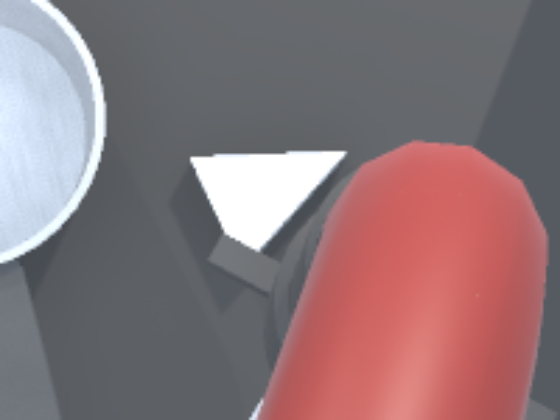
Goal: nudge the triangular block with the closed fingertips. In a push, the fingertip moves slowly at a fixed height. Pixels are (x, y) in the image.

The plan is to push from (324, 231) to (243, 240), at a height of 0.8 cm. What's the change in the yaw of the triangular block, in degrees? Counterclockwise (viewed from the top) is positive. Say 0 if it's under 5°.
-26
